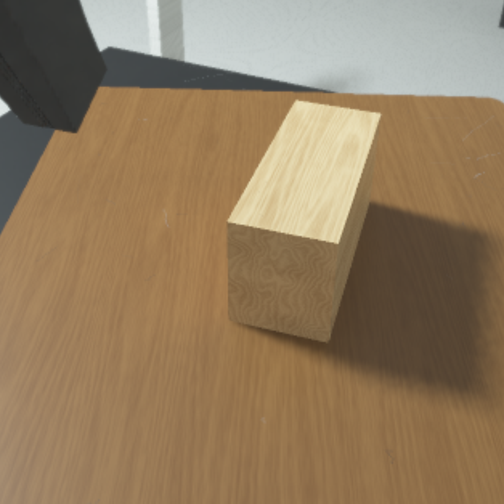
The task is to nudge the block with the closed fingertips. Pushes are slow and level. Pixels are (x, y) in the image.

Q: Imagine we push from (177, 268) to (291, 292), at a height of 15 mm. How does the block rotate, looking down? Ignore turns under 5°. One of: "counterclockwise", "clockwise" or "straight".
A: counterclockwise
